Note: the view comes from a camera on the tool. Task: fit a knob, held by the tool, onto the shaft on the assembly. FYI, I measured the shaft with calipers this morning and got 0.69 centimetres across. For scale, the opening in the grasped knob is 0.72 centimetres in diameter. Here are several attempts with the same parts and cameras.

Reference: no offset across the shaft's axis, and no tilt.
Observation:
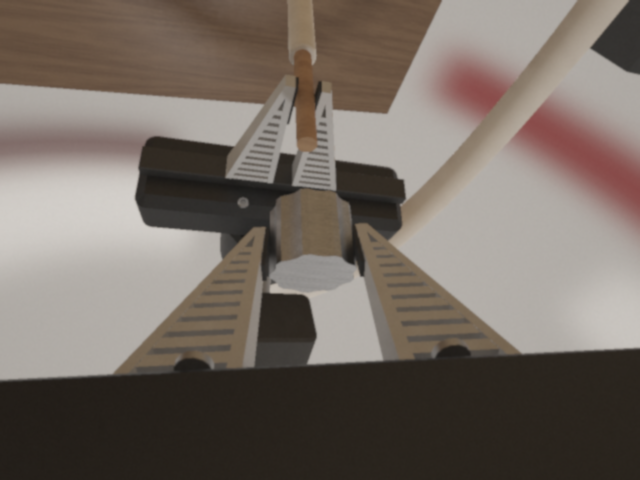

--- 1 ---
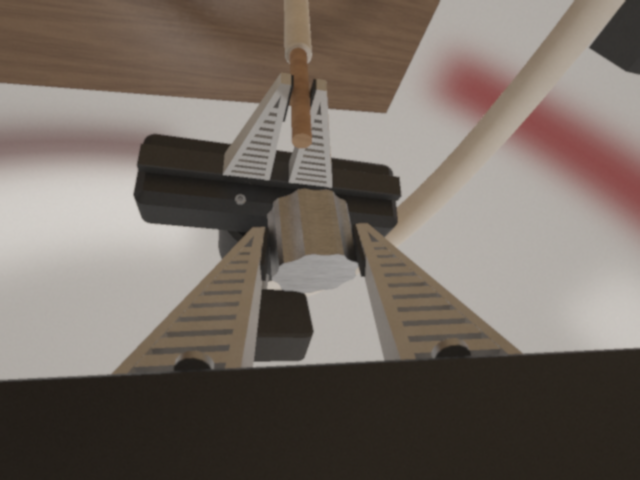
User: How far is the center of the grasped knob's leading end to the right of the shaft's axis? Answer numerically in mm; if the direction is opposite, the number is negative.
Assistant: 0.8
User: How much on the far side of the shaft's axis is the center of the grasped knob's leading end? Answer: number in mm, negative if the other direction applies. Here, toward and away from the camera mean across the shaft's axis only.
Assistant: -1.3
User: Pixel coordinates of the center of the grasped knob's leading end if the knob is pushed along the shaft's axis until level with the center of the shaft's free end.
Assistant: (304, 138)
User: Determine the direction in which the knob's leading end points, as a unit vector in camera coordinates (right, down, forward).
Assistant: [-0.12, -0.85, 0.51]

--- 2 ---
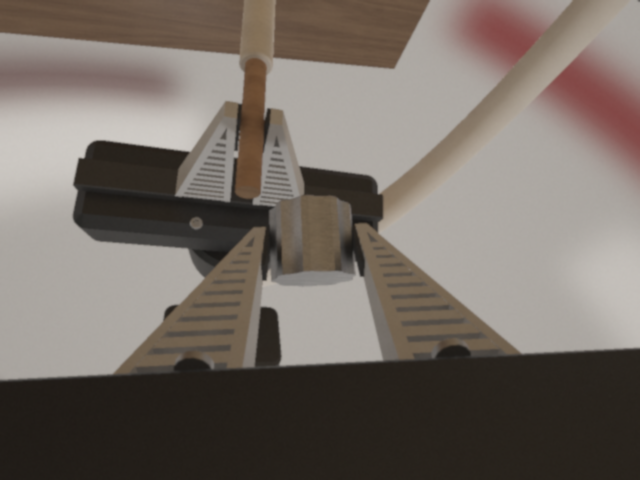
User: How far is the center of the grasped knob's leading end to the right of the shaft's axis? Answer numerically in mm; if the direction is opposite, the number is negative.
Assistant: 17.5
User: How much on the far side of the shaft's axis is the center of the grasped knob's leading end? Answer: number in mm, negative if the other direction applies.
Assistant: 5.9
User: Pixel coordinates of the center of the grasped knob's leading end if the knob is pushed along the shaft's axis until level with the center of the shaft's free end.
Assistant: (310, 204)
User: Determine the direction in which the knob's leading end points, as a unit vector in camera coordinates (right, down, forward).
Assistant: [-0.05, -0.96, 0.27]

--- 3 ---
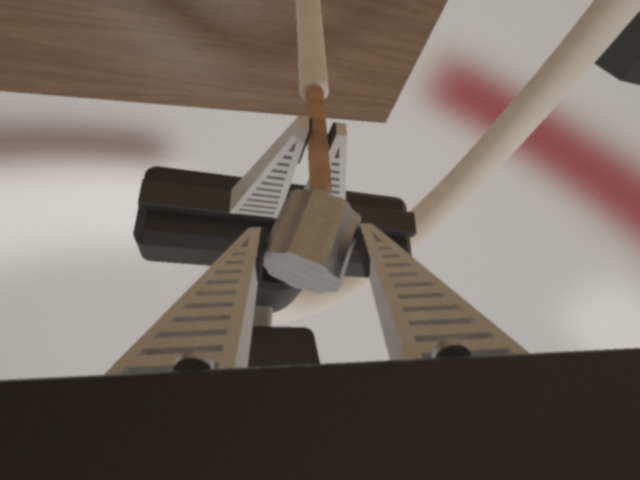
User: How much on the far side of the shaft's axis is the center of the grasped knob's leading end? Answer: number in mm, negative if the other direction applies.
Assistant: -1.6
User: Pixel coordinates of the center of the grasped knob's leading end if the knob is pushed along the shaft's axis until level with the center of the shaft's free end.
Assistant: (321, 188)
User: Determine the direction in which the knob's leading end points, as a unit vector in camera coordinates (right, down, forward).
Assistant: [0.31, -0.84, 0.45]

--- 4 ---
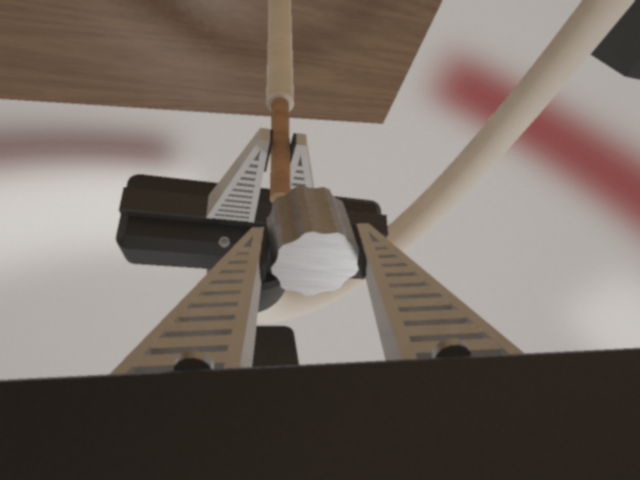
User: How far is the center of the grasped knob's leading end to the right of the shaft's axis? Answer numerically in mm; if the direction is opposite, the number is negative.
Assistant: 7.9
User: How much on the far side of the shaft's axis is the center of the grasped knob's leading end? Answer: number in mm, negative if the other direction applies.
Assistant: -7.9
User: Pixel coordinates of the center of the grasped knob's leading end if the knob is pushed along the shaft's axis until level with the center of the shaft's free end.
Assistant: (304, 183)
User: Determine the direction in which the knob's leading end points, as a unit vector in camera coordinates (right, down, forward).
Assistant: [-0.16, -0.65, 0.74]

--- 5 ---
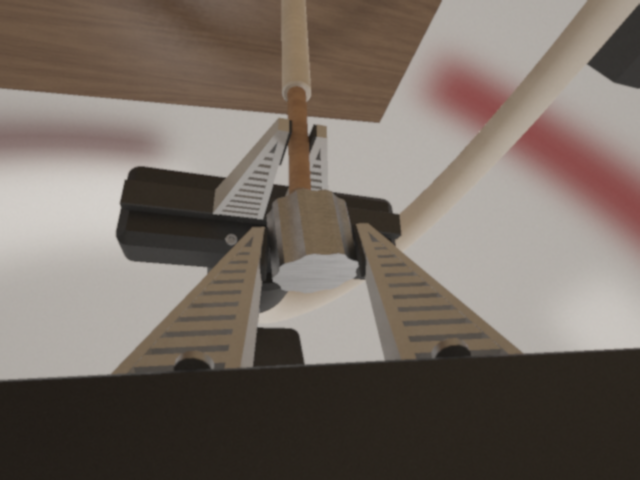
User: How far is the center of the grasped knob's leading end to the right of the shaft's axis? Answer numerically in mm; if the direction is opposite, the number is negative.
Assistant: 1.7
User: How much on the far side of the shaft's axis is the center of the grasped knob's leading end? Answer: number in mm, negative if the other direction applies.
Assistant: -1.6
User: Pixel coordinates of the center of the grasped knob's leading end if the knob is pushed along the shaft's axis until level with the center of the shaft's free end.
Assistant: (305, 191)
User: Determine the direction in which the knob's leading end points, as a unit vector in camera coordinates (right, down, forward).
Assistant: [-0.15, -0.85, 0.51]

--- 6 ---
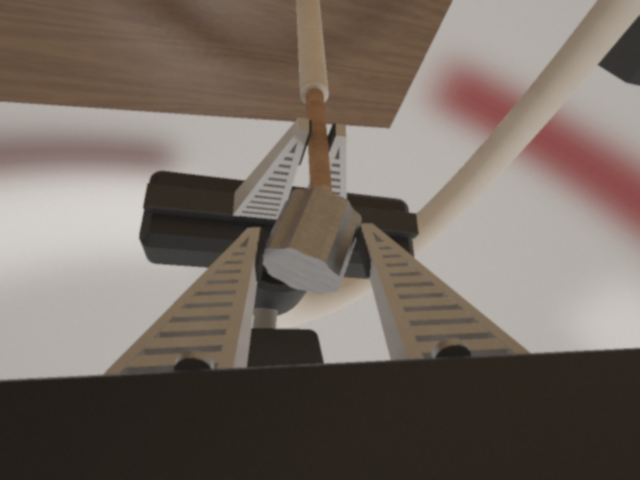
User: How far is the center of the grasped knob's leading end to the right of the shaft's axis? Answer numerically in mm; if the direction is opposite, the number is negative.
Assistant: 0.2
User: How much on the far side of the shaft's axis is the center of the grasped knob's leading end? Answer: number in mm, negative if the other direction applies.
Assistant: -2.6
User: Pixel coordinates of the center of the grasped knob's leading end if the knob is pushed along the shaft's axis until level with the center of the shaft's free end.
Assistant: (321, 186)
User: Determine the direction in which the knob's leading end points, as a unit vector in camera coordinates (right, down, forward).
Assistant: [0.31, -0.80, 0.50]

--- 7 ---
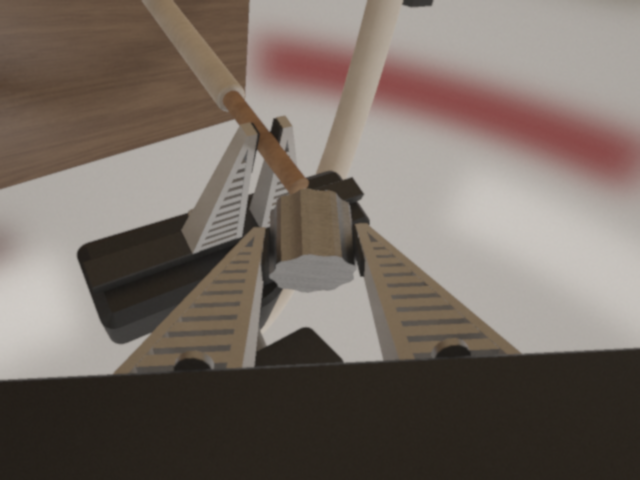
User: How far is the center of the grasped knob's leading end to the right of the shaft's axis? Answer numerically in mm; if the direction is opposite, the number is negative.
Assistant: -1.8
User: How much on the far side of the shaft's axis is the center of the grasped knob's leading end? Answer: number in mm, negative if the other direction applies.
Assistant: 0.3
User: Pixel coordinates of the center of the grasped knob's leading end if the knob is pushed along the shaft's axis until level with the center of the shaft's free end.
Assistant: (294, 191)
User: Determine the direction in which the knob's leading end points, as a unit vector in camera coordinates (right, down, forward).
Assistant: [-0.05, -0.86, 0.51]
